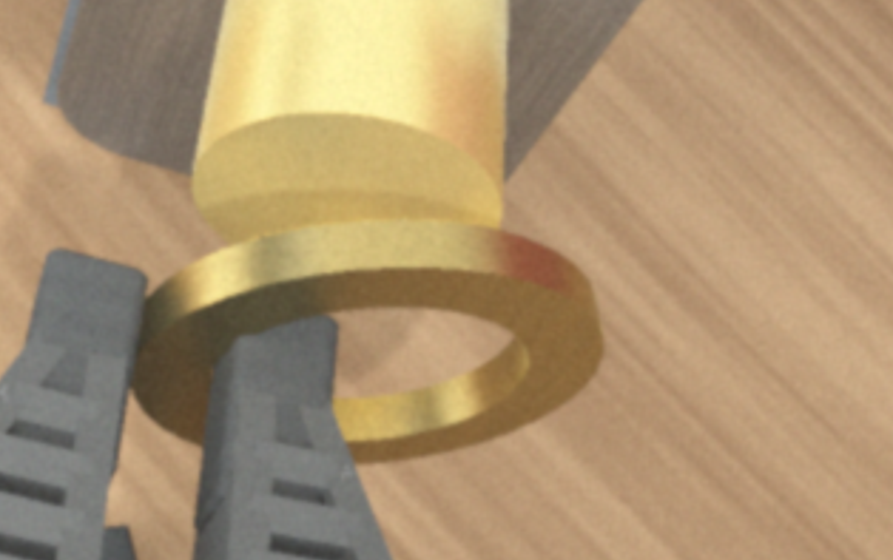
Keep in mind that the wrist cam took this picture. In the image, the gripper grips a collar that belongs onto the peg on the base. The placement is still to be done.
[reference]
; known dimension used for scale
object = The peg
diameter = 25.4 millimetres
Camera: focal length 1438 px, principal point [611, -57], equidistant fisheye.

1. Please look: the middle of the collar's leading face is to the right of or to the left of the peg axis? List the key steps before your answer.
Leading end at [364, 335], peg at [346, 205]
Gap along the axis ≈ 8.3 mm
Pushed straight on, it lands at [371, 249]
Its miss has a component of 29.2 px to the right
Scale that way ≈ 12.02 px/mm
Offset = 29.2 / 12.02 = 2.4 mm
Answer: Right
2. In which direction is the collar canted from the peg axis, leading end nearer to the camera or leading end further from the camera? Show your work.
If it were straight, the collar would be seen about 62° from end-on
It's seen about 64° from end-on
Its rear end leans 64 - 62 = 2° further from the camera, so its leading end points nearer to the camera
Answer: Nearer
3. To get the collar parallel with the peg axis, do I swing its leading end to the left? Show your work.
Leading end at [364, 335]
10 mm back along its center line: [377, 447]
If it were straight, that would be at [356, 445]
The difference has a component of 21.2 px to the right
At about 12.78 px/mm, that's 21.2 / 12.78 = 1.7 mm
Its rear end leans asin(1.7 / 10) = 10° that way, so its leading end points to the left
Answer: No
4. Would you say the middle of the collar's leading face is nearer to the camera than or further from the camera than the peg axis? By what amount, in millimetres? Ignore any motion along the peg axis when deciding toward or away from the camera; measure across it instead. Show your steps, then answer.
Leading end at [364, 335], peg at [346, 205]
Gap along the axis ≈ 8.3 mm
Pushed straight on, it lands at [371, 249]
Its miss has a component of 41.1 px further from the camera
Scale that way ≈ 6.37 px/mm
Offset = 41.1 / 6.37 = 6.5 mm
Answer: 6.5 mm further
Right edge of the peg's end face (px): [500, 221]
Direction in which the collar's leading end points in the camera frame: [-0.18, -0.75, 0.64]
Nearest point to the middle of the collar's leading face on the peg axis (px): [337, 293]
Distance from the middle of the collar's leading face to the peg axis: 6.9 mm
